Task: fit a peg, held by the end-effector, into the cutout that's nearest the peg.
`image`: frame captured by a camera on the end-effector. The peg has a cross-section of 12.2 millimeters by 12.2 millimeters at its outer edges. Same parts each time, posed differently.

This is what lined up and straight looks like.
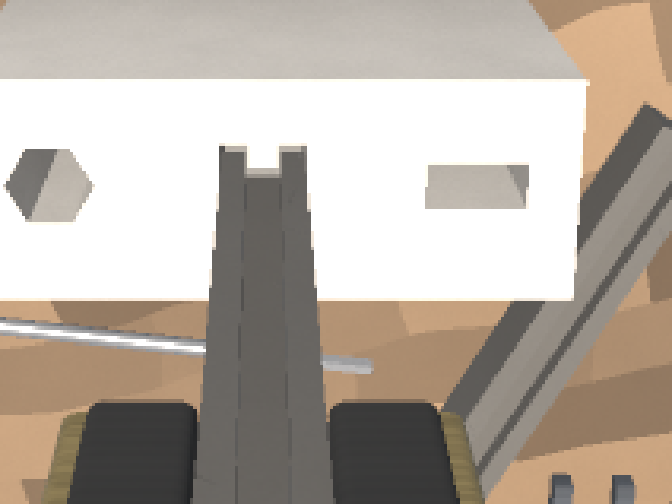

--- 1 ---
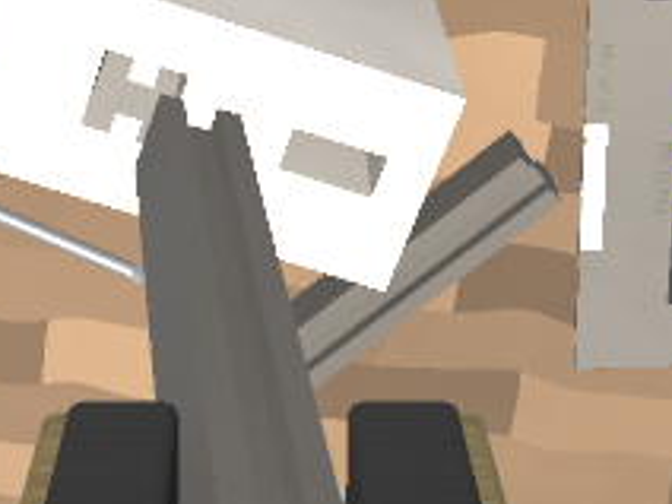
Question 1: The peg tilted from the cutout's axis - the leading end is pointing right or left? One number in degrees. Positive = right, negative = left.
-10
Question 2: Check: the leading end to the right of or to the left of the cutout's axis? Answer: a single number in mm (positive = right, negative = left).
8.9
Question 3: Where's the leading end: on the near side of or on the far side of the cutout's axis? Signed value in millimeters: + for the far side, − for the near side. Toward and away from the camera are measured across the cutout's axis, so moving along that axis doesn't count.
0.0
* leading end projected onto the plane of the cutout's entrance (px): (192, 113)
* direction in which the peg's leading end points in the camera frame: [-0.13, -0.37, 0.92]
